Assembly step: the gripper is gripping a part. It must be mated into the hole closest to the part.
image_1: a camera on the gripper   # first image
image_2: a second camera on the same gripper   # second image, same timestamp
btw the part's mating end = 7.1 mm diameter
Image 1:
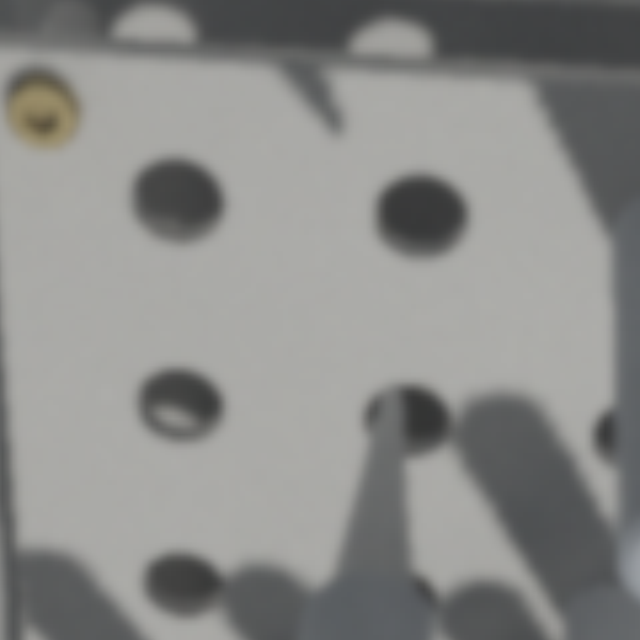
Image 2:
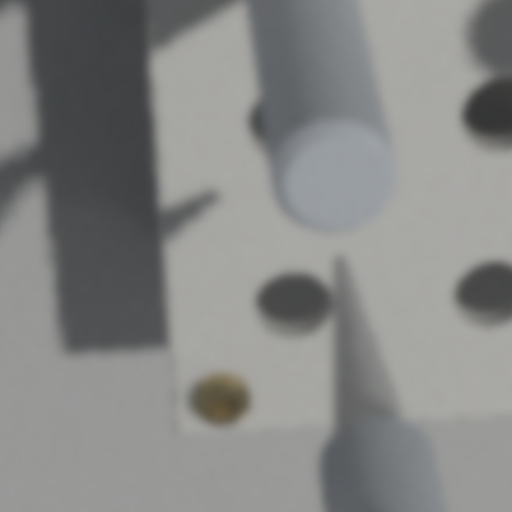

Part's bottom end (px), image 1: (392, 390)
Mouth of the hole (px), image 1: (421, 217)
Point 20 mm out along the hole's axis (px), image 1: (410, 338)
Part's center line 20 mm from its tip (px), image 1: (377, 535)
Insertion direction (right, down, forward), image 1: [0.08, -0.68, 0.72]
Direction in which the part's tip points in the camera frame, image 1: [0.08, -0.68, 0.72]
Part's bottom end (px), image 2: (340, 260)
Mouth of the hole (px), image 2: (289, 124)
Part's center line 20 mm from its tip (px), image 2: (362, 386)
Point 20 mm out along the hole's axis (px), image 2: (306, 230)
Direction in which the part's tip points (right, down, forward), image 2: [-0.11, -0.69, 0.72]
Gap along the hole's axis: 23.8 mm
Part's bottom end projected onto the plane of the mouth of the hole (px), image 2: (317, 133)
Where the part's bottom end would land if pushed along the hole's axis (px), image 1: (406, 244)
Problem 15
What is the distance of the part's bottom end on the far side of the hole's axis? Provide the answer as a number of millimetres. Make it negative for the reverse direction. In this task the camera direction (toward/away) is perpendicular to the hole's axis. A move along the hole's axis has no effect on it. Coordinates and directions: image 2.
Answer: +1.5
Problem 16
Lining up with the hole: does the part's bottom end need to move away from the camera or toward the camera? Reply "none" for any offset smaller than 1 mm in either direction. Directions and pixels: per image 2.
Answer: Toward
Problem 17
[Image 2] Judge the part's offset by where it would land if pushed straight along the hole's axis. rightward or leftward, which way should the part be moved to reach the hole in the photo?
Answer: leftward
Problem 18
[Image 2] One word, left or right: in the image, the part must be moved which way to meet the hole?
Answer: left
